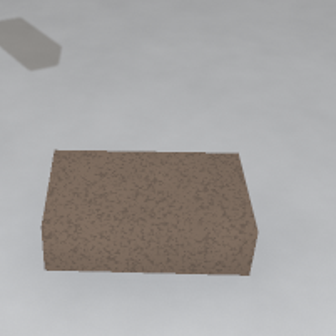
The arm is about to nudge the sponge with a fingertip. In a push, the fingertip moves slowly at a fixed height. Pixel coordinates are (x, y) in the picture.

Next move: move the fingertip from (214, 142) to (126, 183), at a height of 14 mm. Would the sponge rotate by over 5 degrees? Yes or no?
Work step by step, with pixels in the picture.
In the picture, it goes mostly left.
The center of mass is at (146, 209).
The push's line passes above the center of mass.
Pushing left, above the center of mass, turns it counterclockwise.
Answer: Yes
